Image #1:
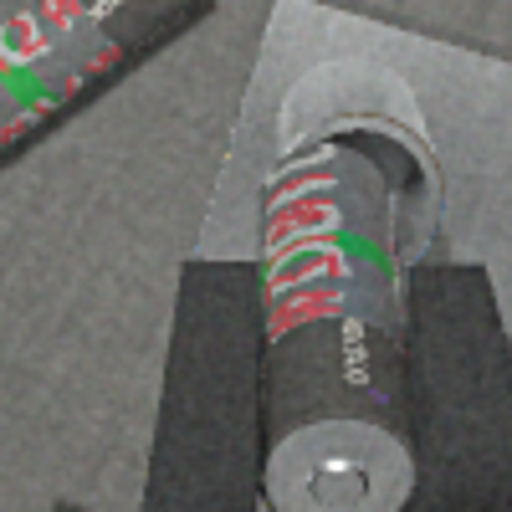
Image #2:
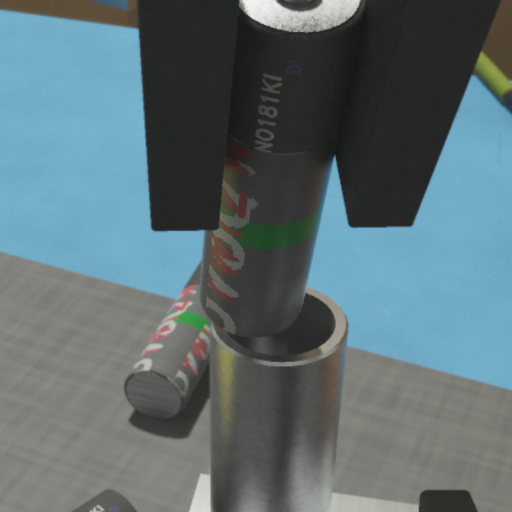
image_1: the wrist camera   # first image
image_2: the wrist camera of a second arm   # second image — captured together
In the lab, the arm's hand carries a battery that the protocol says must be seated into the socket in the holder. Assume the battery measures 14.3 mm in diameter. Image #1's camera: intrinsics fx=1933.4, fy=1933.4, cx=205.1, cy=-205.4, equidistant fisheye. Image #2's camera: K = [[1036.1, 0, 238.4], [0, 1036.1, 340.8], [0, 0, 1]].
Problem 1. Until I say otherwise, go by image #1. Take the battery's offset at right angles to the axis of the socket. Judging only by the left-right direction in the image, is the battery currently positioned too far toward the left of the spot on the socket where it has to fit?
Yes

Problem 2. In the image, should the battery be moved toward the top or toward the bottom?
Bottom

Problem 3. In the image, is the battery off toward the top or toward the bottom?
Top

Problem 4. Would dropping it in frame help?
Yes

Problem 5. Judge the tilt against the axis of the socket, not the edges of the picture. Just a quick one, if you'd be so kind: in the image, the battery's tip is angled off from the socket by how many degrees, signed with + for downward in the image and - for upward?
-18°

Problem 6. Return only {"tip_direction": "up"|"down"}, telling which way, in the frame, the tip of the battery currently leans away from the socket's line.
{"tip_direction": "up"}
